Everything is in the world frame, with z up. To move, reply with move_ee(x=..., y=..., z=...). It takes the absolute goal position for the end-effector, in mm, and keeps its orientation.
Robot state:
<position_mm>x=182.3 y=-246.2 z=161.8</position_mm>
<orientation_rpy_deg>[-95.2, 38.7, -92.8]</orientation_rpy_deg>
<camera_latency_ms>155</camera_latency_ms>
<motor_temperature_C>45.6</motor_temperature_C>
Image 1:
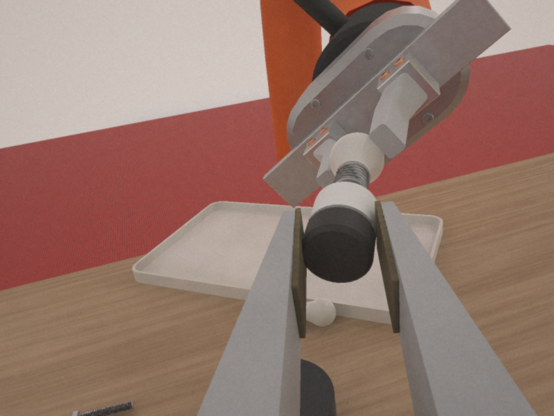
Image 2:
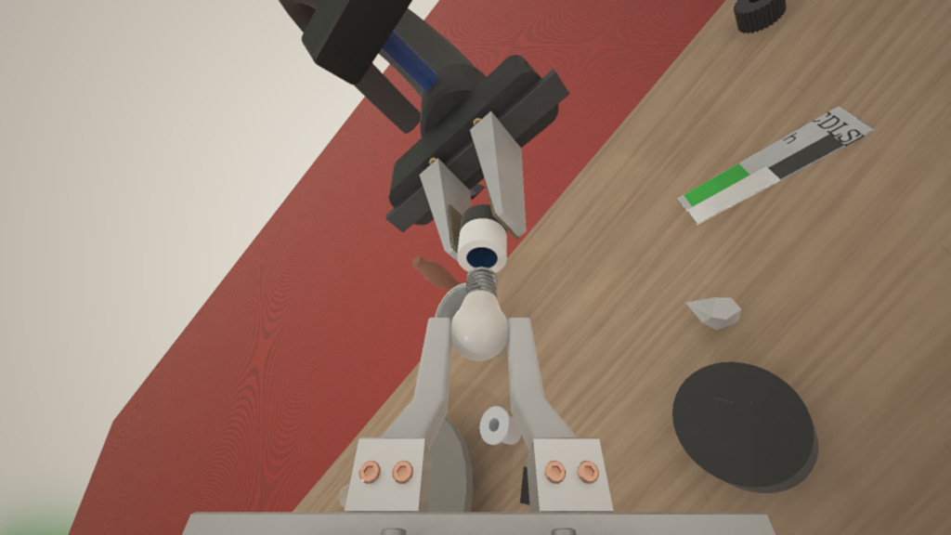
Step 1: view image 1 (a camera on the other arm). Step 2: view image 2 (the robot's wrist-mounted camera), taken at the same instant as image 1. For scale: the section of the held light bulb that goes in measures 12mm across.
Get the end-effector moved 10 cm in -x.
move_ee(x=82.3, y=-246.2, z=161.8)
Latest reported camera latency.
155 ms
